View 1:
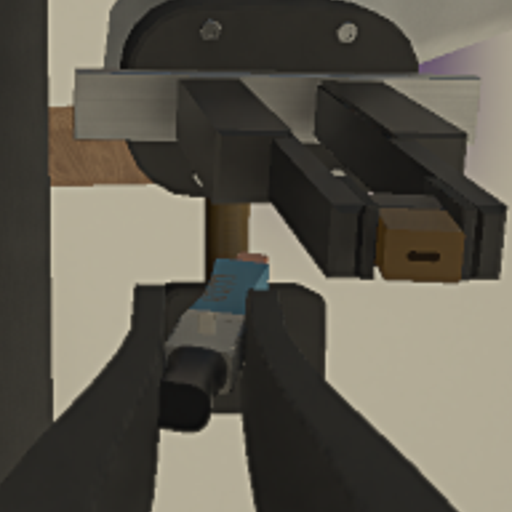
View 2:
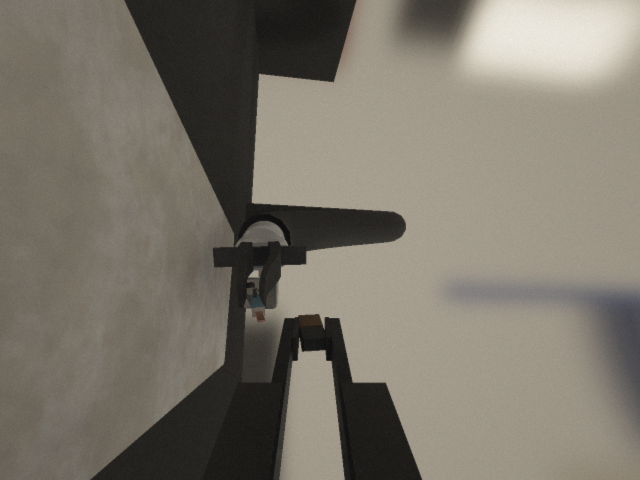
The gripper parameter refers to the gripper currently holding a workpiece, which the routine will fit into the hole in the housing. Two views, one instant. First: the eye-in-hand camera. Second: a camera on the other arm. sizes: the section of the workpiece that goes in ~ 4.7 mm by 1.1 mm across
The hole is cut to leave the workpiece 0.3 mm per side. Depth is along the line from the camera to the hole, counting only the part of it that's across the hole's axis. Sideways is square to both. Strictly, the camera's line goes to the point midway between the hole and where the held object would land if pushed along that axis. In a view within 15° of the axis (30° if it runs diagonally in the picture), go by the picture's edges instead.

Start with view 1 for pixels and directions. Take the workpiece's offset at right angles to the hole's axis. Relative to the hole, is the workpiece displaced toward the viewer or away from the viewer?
Toward the viewer

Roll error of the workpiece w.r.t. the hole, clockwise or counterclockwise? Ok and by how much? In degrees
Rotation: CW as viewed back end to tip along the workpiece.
0°

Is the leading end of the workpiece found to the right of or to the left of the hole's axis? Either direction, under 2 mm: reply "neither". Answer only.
left
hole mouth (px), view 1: [423, 256]
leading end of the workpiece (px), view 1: [253, 256]
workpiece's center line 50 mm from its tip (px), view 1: [193, 375]
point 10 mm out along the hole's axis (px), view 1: [435, 276]
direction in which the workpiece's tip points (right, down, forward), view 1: [0.27, -0.23, 0.94]
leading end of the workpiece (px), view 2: [261, 321]
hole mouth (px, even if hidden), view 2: [308, 321]
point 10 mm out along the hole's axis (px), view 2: [307, 313]
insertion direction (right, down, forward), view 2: [0.11, 0.21, -0.97]
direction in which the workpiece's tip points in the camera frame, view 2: [0.31, 0.21, -0.93]
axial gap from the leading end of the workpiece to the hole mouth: 3.0 mm
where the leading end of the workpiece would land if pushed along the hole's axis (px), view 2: [261, 323]
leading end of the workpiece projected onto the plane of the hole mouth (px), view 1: [252, 250]
